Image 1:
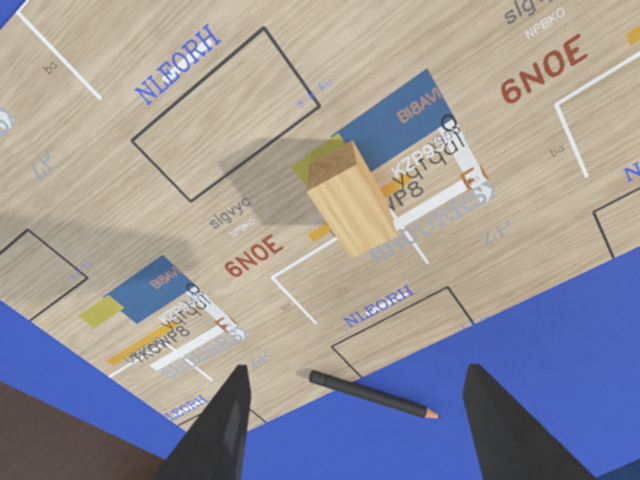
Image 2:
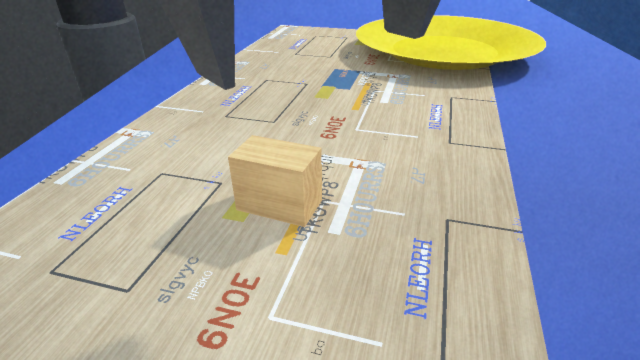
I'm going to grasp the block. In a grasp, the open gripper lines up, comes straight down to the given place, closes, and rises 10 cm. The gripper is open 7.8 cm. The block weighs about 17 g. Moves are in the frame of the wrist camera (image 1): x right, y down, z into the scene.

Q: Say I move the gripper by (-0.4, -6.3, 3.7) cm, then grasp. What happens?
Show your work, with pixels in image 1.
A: Open fingertips: (254, 213) and (427, 211)
Their height above the table: 2.4 cm
Way in: clear.
The fingers overlap it by 0.8 cm from their tips.
Width at the pads: 3.4 cm
Once gripped, the pads press on it head-on.
Weight: about 17 g
Center of mass: (351, 198), 0.4 cm horizontally from the middle of where it's gripped
The pads can hold that.
Answer: It's held firmly, and lifts cleanly.

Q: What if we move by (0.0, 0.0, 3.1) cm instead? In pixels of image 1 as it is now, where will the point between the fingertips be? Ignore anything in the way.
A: (350, 355)

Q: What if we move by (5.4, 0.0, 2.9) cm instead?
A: (475, 356)

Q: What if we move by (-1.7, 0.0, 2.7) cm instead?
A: (312, 357)
